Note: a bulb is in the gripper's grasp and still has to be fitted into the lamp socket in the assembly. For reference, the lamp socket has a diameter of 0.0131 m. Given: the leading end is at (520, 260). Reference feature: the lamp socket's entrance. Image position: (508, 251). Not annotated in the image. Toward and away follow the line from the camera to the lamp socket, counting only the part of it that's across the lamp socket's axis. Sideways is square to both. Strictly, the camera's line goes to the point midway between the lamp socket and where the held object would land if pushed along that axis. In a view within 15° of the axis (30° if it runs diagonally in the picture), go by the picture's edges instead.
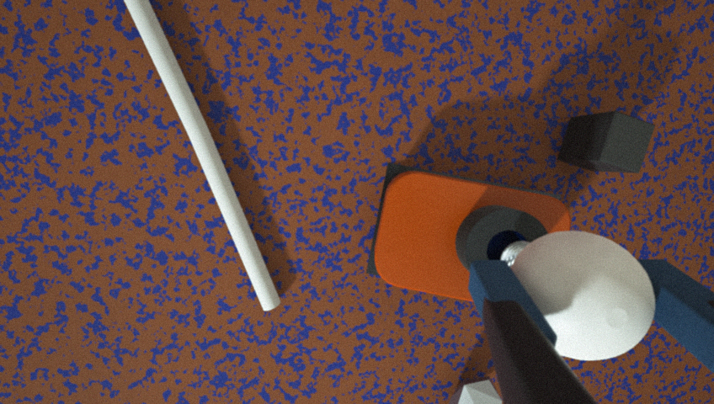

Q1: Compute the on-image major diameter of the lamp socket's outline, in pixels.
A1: 43
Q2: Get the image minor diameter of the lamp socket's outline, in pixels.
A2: 41
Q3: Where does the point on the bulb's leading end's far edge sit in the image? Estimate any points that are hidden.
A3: (537, 270)
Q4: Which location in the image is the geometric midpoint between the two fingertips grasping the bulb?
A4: (563, 275)
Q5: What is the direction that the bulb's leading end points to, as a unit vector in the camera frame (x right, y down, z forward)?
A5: [0.04, -0.09, 1.00]
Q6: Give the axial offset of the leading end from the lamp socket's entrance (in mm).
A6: 5.5
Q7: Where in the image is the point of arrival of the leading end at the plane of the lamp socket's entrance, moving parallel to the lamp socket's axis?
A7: (512, 255)
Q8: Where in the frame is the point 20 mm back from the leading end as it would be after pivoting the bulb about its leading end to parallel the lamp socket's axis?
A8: (556, 281)
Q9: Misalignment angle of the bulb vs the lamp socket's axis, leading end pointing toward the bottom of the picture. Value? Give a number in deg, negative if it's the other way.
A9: 0
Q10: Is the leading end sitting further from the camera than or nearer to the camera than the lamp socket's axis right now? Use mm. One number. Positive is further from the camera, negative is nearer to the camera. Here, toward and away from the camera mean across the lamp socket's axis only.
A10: 2.0
